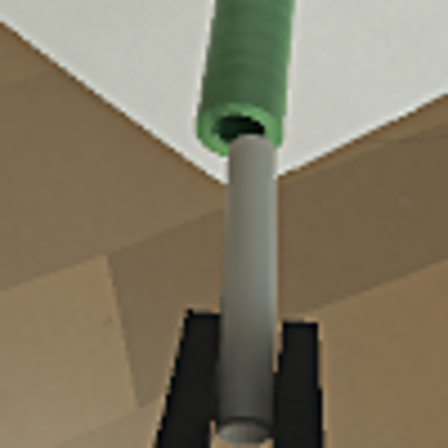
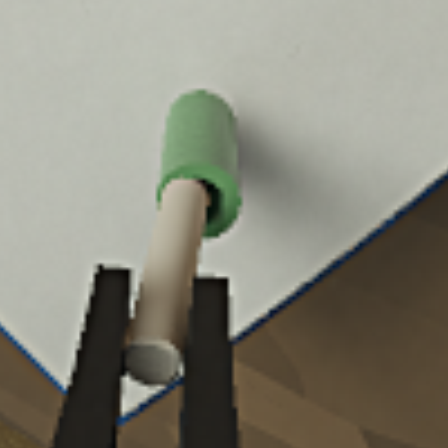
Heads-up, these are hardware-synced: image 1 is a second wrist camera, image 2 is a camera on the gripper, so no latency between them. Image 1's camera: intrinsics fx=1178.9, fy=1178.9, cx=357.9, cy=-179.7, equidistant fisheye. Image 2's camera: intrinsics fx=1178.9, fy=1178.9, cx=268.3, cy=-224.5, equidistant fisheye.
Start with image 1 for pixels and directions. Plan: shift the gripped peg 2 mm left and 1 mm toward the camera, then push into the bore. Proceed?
Not yet. Swing the gripped peg's back end 3 degrees left and 6 degrees away from the camera, pivoting on its tip. Then make that move, and push it straight in.
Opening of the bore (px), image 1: (239, 132)
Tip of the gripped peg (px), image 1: (252, 148)
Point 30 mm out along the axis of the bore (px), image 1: (214, 341)
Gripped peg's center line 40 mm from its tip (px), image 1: (245, 425)
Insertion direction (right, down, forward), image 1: [0.02, -0.58, 0.81]
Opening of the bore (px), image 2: (198, 202)
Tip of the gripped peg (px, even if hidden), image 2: (184, 197)
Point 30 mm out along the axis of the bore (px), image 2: (196, 293)
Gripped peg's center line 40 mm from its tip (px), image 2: (152, 359)
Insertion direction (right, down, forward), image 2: [-0.05, 0.01, 1.00]
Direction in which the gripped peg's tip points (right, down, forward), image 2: [0.02, -0.07, 1.00]
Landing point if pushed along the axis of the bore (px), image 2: (185, 193)
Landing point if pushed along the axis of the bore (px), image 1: (253, 139)
